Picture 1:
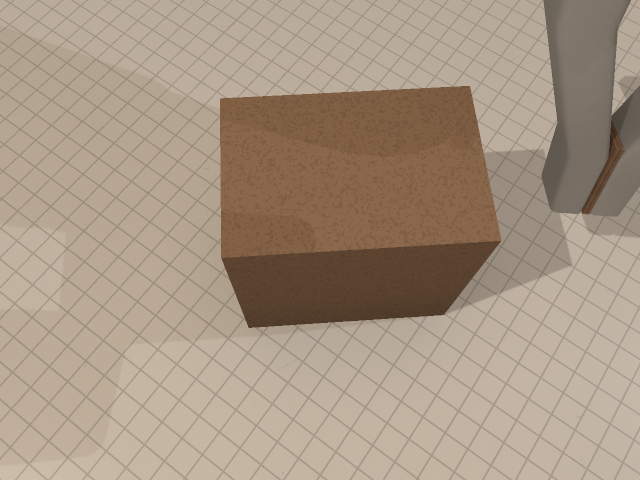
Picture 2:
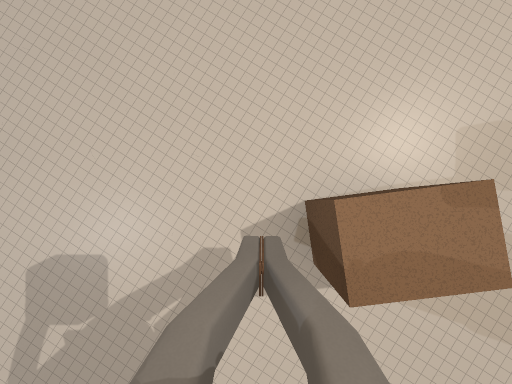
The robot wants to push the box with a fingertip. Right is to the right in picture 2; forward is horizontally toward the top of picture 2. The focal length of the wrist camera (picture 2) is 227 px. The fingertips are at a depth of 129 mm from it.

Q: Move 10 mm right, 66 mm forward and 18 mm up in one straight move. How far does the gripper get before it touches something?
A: All the way

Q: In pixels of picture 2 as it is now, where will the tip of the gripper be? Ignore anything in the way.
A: (282, 124)

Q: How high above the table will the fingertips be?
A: 66 mm

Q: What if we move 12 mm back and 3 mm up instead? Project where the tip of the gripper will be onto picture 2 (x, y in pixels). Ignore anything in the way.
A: (261, 272)

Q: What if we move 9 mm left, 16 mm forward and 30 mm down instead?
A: (248, 217)

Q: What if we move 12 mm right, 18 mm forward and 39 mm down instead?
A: (277, 214)
